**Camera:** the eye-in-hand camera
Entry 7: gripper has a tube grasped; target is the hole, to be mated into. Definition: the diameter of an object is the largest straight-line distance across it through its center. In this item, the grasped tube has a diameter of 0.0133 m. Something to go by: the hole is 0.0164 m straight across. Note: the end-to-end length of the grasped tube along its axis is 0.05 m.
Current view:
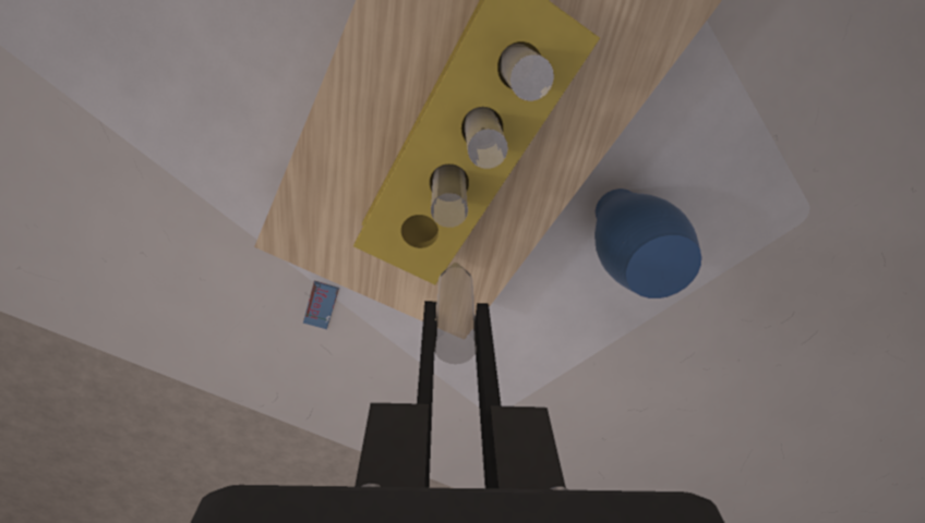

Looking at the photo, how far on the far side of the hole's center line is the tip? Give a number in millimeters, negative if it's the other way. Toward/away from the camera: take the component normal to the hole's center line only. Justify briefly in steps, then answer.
Tip at (455,265), hole at (419,231)
Gap along the axis ≈ 18.1 mm
Pushed straight in, it lands at (455,244)
Its miss has a component of 11.3 px further from the camera
Scale that way ≈ 2.03 px/mm
Offset = 11.3 / 2.03 = 5.6 mm
So: +5.6
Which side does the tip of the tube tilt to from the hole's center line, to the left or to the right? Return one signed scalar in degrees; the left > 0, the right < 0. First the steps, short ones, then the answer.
Tip at (455,265)
30 mm back along its center line: (455,310)
If it were straight, that would be at (456,309)
The difference has a component of 1.3 px to the left
At about 2.86 px/mm, that's 1.3 / 2.86 = 0.5 mm
Its rear end leans asin(0.5 / 30) = 1° that way, so its tip points to the right
So: -1
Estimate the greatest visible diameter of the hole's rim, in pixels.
38
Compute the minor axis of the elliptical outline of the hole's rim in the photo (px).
33
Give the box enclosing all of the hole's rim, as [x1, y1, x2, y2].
[400, 214, 438, 248]
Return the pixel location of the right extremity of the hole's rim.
(438,232)
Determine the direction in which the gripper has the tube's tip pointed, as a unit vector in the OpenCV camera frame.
[-0.01, -0.51, 0.86]
